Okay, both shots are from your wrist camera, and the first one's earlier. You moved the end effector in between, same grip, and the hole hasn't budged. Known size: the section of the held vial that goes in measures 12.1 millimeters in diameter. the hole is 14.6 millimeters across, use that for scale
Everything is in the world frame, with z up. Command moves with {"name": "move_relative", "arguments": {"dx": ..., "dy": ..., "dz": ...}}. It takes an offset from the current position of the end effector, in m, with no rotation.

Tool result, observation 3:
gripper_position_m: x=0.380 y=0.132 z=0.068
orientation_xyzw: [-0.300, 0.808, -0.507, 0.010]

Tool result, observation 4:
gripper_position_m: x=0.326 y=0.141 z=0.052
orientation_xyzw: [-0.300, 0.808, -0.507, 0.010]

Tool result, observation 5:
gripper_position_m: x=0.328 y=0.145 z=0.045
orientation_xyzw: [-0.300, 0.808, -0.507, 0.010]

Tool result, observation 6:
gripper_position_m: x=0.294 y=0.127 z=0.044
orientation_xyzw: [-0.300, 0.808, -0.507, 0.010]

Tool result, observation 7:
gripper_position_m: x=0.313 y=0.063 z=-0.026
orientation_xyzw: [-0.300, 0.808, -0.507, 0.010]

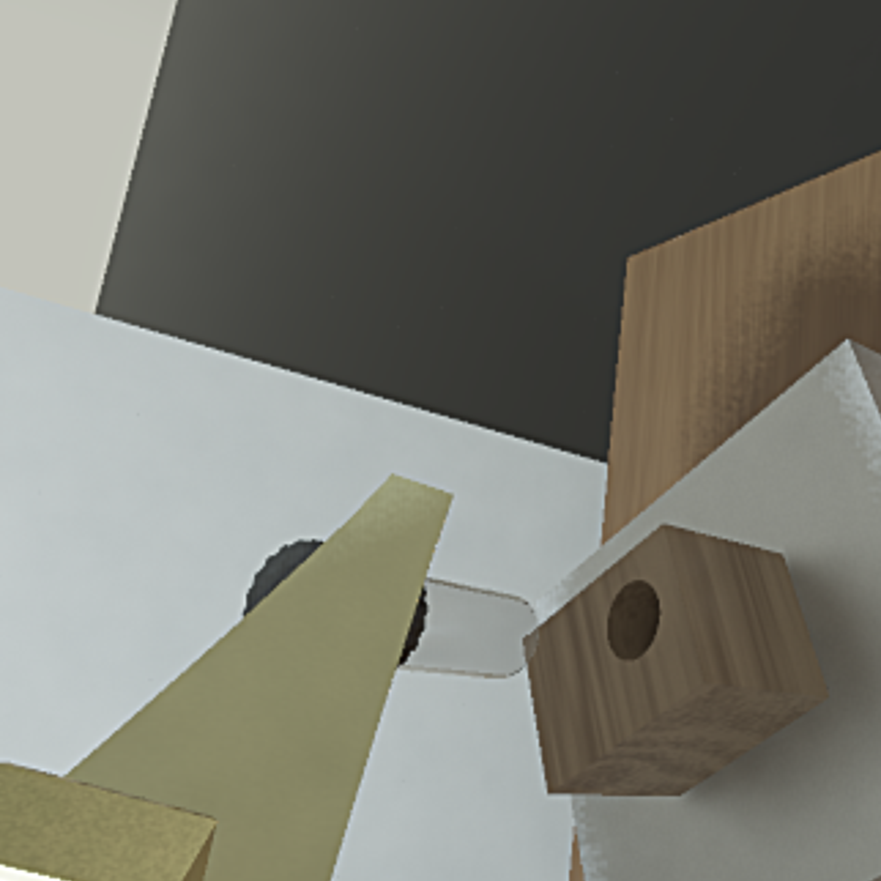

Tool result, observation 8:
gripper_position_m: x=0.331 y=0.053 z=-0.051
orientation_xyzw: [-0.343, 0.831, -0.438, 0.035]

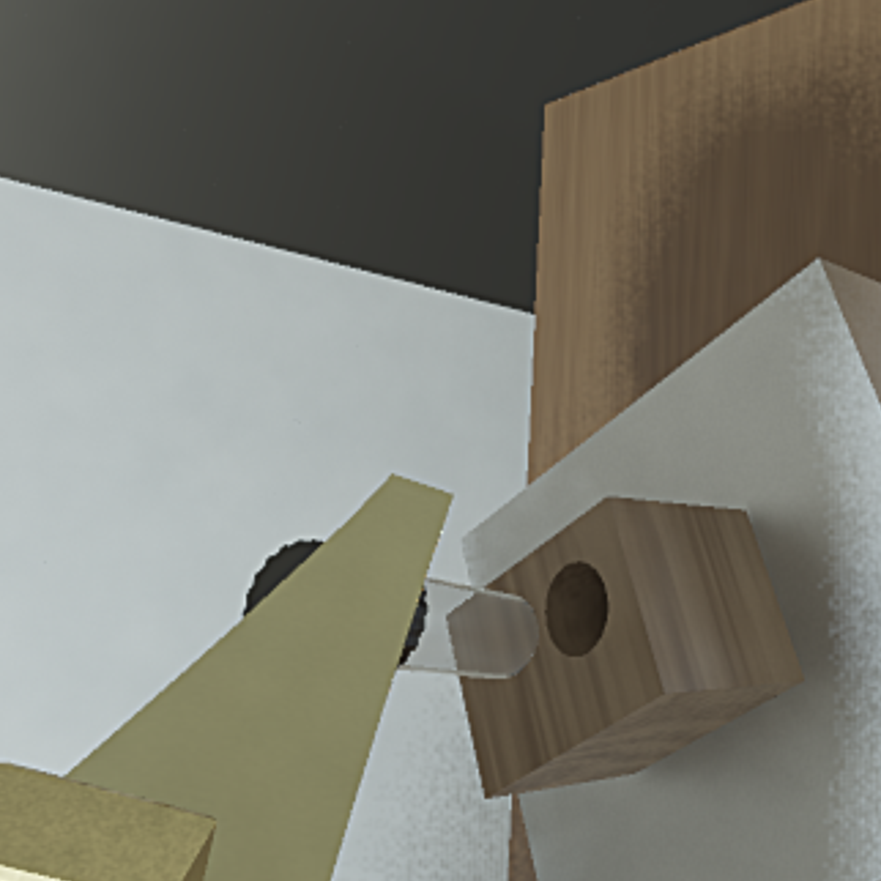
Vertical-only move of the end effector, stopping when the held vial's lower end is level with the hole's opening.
{"name": "move_relative", "arguments": {"dx": 0.000, "dy": 0.000, "dz": -0.012}}
